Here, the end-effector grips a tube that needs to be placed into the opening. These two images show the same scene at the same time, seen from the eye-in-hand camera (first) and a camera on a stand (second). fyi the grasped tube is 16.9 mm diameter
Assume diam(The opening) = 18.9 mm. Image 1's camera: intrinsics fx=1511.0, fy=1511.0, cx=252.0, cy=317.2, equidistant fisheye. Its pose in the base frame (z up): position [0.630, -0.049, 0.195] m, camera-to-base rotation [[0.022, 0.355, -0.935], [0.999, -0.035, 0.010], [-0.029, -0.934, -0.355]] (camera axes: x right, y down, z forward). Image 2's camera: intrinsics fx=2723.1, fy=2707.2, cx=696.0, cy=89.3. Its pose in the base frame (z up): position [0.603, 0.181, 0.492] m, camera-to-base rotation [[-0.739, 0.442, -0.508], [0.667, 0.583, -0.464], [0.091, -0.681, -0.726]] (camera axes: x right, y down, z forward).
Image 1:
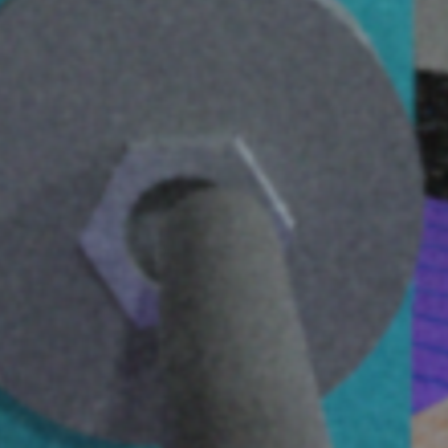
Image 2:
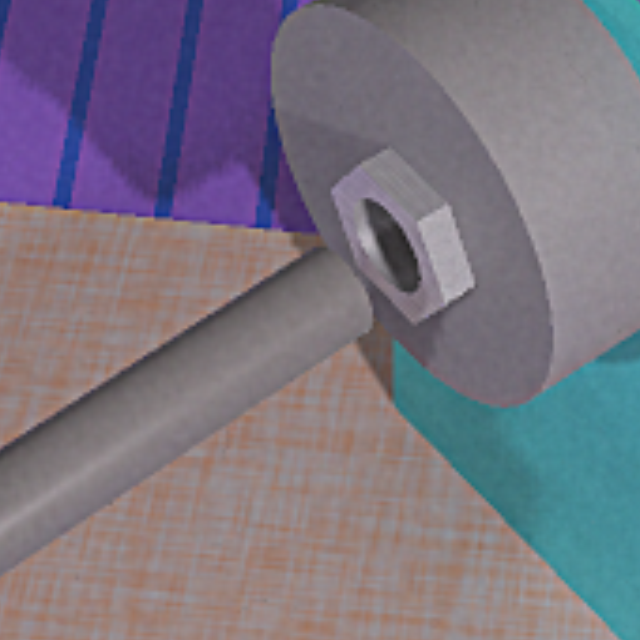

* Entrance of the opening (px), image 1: x=186, y=237
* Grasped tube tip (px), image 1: x=217, y=245
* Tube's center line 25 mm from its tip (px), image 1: x=226, y=308
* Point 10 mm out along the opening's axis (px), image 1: x=184, y=259
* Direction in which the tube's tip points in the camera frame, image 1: [-0.07, -0.36, 0.93]
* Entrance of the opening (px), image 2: x=387, y=245
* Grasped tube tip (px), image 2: x=341, y=288
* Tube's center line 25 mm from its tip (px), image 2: x=222, y=366
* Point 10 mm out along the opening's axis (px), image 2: x=340, y=273
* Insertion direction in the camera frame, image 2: [0.74, -0.44, 0.51]
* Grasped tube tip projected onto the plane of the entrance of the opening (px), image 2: x=404, y=251
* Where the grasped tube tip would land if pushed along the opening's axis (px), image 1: x=217, y=217

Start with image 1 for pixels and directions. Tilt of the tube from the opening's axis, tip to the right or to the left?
Left

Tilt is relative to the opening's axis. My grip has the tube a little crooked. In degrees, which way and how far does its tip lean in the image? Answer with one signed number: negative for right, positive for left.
3°

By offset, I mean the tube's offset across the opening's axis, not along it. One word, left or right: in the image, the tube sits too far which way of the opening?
right

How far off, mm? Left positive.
-4.6 mm

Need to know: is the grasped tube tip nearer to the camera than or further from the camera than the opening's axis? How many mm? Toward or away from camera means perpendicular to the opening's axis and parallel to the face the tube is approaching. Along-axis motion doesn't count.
3.4 mm nearer

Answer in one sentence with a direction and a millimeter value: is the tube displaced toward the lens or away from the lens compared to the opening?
It is displaced 3.4 mm toward the lens.

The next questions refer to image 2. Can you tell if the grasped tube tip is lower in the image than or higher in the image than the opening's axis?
Lower

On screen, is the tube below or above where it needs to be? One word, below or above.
below
